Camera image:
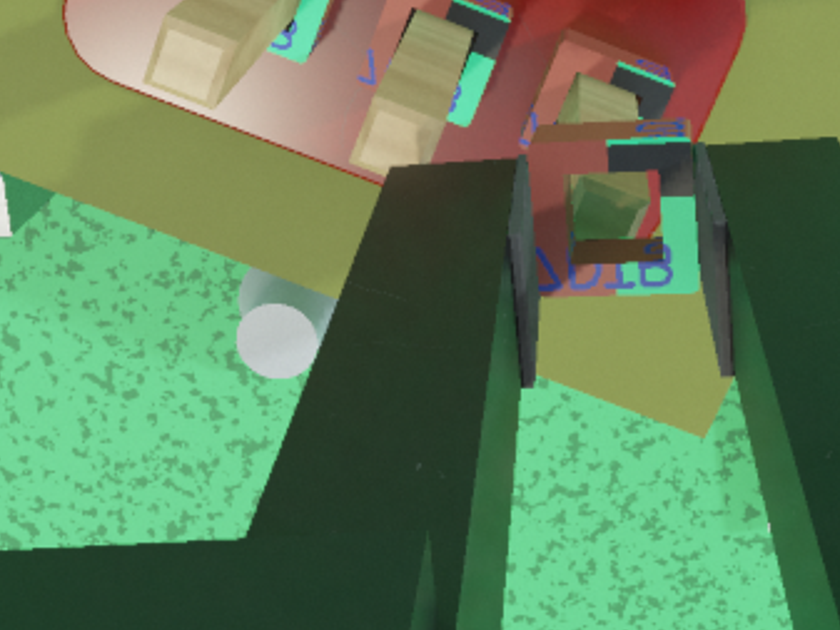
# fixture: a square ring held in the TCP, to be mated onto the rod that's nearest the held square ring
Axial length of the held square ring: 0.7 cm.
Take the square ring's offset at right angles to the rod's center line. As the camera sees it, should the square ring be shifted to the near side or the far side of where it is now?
the far side

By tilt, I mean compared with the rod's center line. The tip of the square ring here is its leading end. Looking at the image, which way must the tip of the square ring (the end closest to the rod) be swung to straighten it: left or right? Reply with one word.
left

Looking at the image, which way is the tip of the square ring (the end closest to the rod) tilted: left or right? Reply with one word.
right

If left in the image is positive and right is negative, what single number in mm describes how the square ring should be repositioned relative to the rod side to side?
+1.7 mm

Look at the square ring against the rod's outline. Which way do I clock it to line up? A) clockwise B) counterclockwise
A
